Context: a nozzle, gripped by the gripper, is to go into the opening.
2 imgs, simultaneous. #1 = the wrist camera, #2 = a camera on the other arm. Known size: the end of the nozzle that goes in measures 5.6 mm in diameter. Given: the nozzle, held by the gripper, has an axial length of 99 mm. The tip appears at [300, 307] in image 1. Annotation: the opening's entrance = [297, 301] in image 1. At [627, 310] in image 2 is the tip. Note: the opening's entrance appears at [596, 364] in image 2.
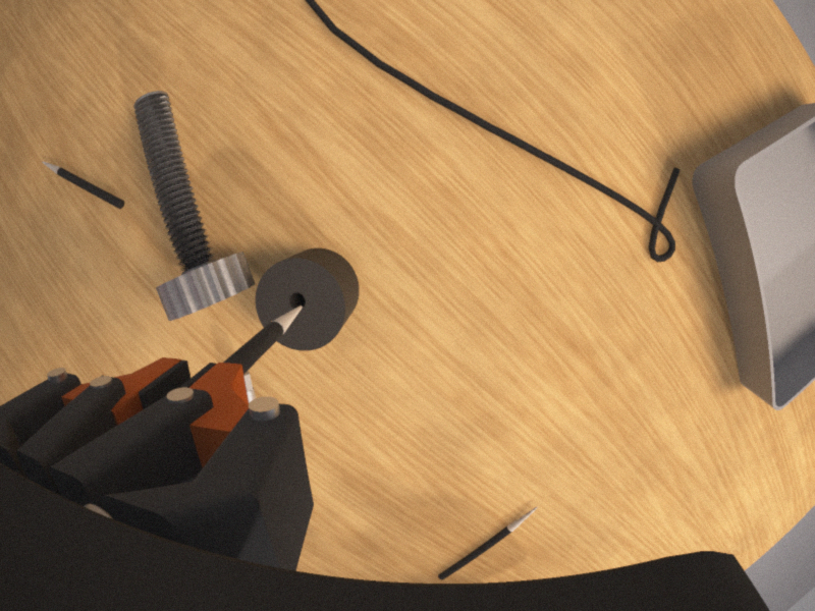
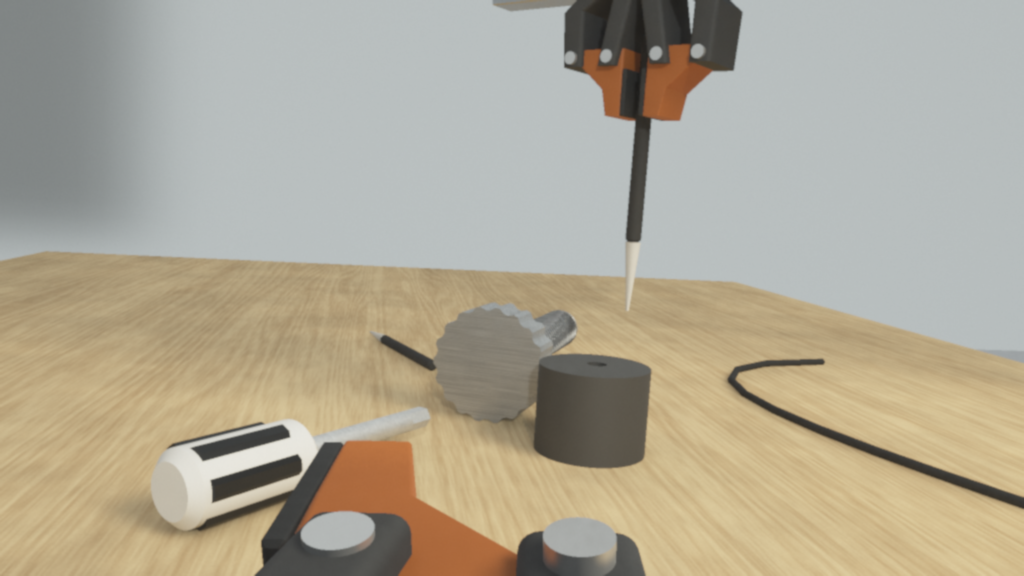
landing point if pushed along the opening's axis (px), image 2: [622, 367]
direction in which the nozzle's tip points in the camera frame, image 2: [-0.07, 0.99, 0.12]
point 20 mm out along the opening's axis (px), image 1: [280, 314]
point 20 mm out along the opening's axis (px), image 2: [600, 311]
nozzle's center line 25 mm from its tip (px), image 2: [632, 243]
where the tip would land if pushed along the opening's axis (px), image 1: [316, 293]
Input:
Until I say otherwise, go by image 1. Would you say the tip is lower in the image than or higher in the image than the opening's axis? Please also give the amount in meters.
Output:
0.0035 m higher
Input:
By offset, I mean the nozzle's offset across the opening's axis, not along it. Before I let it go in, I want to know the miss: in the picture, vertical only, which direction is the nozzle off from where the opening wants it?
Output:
Up
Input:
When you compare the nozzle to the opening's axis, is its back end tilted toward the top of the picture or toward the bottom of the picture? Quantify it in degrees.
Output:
0°
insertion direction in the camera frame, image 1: [0.06, -0.25, 0.97]
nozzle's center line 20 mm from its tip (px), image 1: [282, 323]
